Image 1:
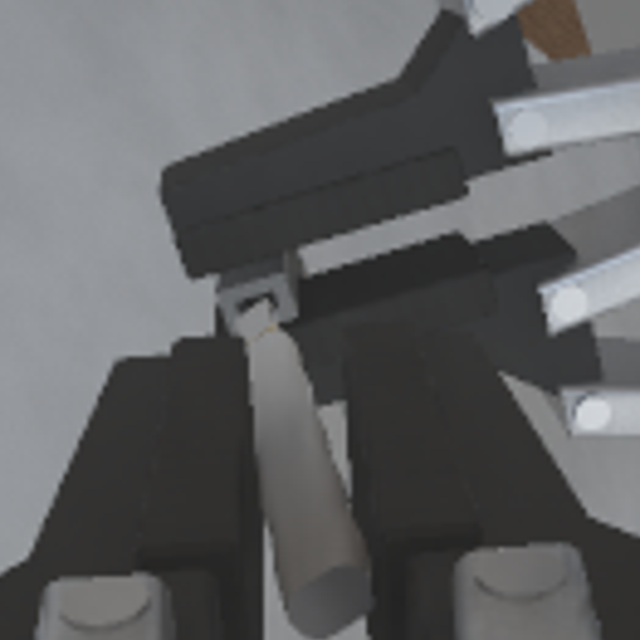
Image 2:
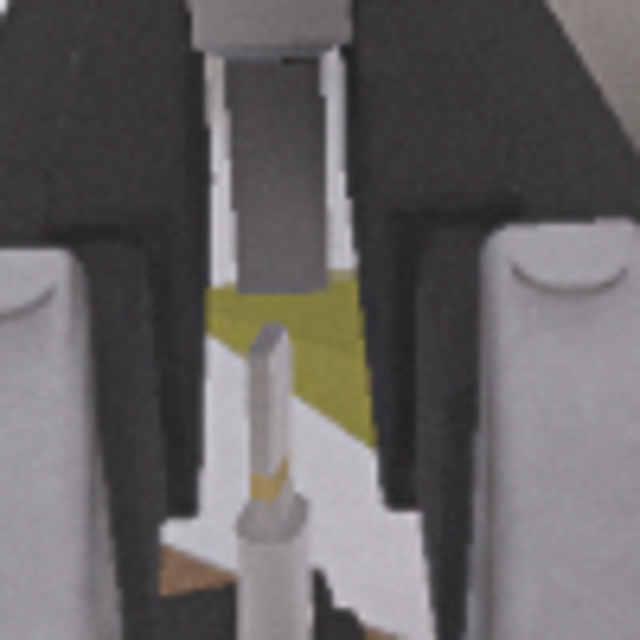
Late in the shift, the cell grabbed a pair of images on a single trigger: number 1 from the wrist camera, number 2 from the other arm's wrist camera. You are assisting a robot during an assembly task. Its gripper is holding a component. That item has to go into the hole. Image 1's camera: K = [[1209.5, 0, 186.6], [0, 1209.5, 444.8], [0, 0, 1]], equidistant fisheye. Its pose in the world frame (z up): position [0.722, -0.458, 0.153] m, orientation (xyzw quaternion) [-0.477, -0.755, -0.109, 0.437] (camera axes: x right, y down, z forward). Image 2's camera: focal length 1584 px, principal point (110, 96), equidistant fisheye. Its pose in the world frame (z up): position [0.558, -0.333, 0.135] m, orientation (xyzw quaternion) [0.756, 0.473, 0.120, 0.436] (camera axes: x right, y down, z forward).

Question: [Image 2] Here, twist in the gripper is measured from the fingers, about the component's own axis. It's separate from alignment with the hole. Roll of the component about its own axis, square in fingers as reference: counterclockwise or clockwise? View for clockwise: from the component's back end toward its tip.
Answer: counterclockwise
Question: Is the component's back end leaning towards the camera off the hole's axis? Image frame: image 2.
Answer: yes
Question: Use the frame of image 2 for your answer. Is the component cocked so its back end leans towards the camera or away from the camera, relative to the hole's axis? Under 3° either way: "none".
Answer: towards
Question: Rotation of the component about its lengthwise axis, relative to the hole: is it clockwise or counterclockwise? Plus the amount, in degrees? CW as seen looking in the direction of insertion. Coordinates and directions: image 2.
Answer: Unclear from this view: somewhere between 6° clockwise and 26° counterclockwise. I'd look again from closer, or from another side.
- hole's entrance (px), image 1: (257, 305)
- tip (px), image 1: (254, 314)
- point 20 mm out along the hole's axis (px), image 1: (257, 369)
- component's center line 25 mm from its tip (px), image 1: (276, 396)
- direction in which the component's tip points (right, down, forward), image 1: [-0.03, -0.40, 0.92]
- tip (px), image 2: (267, 339)
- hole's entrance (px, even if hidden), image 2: (282, 256)
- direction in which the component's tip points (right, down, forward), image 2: [-0.08, -0.92, -0.38]
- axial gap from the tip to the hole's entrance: 6.5 mm
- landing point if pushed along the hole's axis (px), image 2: (263, 257)
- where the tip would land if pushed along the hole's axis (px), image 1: (254, 295)
